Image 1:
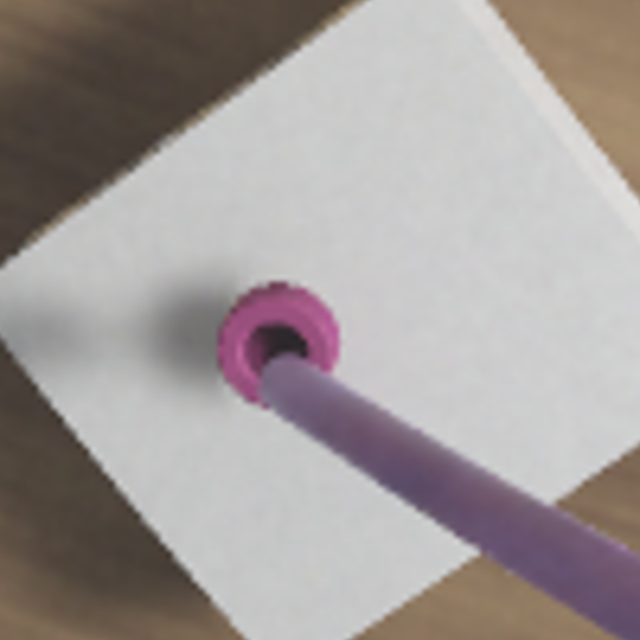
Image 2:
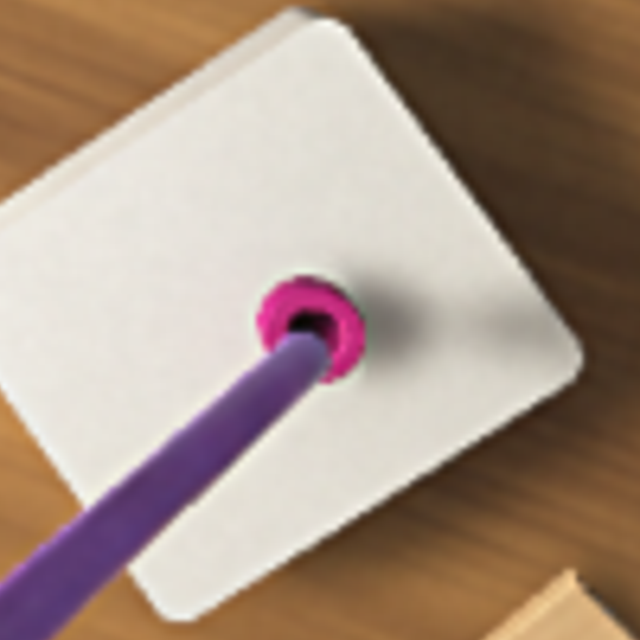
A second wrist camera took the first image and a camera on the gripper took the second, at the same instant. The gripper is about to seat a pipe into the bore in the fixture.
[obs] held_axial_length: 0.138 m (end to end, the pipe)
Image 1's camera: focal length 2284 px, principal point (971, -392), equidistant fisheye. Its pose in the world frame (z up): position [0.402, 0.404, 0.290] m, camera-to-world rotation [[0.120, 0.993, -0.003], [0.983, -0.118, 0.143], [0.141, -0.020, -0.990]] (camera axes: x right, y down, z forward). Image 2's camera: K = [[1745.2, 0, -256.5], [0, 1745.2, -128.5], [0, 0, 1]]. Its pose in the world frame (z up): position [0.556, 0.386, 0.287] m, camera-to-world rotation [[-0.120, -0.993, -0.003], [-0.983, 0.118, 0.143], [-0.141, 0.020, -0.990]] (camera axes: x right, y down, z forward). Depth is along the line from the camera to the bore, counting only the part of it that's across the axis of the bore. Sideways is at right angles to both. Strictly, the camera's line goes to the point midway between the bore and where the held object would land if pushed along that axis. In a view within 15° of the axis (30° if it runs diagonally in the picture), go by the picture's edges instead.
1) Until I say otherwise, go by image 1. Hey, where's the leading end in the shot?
(287, 385)
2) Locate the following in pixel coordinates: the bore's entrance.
(274, 354)
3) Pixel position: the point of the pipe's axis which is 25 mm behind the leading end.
(367, 436)
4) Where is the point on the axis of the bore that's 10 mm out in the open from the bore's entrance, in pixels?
(261, 380)
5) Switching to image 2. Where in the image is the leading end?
(305, 357)
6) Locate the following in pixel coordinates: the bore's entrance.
(315, 336)
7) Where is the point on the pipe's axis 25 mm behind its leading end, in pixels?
(239, 417)
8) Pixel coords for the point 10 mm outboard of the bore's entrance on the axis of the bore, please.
(328, 357)
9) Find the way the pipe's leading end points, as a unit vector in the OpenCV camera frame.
[0.59, -0.08, 0.80]
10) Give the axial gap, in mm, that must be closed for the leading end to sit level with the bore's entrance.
11 mm
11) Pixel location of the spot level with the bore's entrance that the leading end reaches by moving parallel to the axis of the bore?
(292, 334)
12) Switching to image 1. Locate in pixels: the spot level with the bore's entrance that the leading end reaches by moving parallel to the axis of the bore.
(300, 356)
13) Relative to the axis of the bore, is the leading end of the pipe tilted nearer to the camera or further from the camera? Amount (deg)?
18 deg further
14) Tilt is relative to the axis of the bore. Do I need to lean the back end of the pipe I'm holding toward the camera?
No.
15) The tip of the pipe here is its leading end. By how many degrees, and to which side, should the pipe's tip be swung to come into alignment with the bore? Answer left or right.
23 degrees, right
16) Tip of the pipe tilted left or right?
Left
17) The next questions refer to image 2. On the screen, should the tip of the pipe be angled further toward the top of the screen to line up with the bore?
No
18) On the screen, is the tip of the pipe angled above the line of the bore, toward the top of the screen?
Yes
